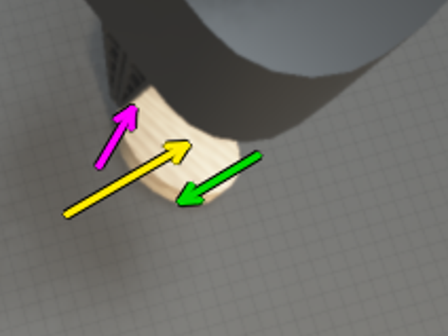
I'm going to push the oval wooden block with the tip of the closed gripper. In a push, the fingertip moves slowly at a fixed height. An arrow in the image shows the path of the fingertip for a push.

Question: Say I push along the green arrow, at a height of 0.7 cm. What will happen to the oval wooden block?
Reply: It slides, and turns clockwise by about 45° (seen from above).
